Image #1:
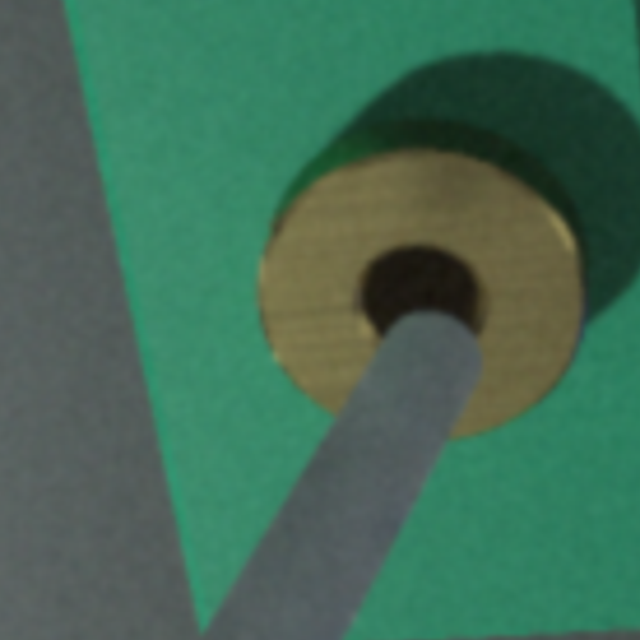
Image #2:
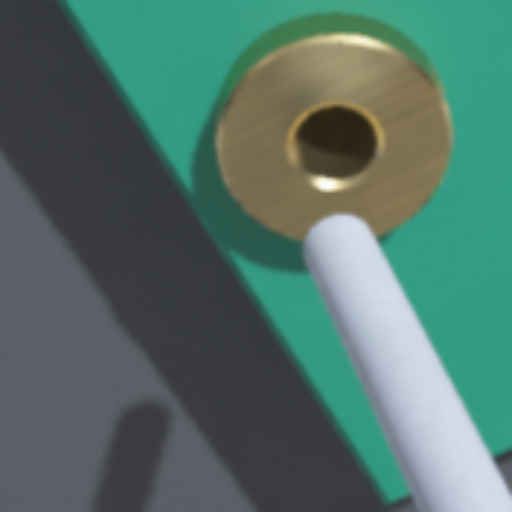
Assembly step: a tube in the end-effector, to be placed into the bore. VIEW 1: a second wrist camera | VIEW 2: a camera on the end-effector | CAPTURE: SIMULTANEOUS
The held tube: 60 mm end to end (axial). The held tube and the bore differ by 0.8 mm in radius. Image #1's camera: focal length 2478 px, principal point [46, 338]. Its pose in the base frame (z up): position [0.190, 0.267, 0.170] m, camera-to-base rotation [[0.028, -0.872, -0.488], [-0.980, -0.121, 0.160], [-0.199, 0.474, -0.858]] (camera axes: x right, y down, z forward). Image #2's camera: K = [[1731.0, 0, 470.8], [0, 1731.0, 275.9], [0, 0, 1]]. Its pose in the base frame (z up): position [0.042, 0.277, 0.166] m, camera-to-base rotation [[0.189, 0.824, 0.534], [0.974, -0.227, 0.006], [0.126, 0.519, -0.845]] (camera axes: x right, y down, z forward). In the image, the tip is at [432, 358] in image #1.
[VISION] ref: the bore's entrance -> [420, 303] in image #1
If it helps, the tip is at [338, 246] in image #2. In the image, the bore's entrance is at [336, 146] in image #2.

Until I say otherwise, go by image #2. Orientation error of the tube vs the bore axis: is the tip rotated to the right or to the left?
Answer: left

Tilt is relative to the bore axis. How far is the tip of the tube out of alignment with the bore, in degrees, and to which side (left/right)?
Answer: 10 degrees, left

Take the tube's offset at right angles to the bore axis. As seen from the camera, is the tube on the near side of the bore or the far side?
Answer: far

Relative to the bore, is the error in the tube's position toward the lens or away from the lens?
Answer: Away from the lens
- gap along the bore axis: 12.5 mm
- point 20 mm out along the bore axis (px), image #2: [350, 258]
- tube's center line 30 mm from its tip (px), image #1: [289, 609]
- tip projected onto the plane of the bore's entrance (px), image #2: [329, 177]

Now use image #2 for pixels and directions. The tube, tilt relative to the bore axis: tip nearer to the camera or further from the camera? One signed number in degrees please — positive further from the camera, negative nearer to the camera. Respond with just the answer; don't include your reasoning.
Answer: -1
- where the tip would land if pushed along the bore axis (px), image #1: [444, 265]
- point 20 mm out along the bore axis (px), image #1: [396, 463]
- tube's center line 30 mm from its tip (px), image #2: [439, 452]
